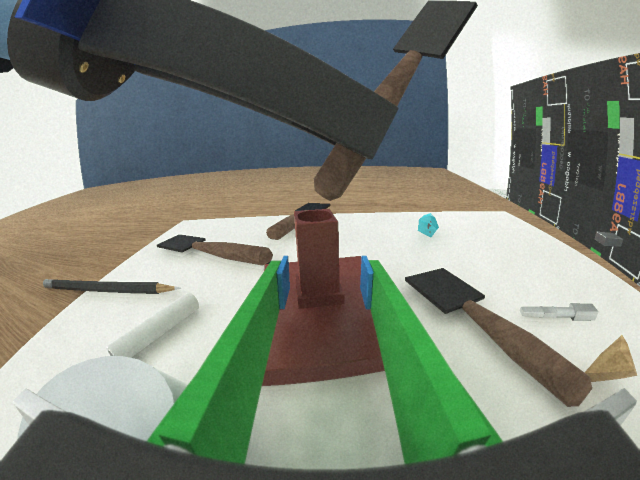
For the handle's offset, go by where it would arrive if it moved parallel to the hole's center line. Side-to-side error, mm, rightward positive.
4.0 mm

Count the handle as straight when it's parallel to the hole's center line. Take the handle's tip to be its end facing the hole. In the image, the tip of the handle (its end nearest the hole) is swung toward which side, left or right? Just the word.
left

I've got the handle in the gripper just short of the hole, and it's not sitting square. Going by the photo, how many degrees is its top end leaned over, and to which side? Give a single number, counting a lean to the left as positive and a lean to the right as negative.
-34°

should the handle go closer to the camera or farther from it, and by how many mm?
farther from the camera, 4.1 mm
